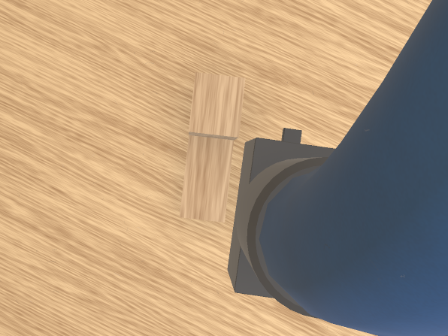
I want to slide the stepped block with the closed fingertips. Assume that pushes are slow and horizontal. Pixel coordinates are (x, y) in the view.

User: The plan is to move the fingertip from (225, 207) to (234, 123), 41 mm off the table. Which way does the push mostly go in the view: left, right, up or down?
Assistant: up

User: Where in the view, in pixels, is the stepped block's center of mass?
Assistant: (213, 126)

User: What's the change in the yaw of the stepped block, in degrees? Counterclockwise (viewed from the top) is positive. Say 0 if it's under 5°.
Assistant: 15
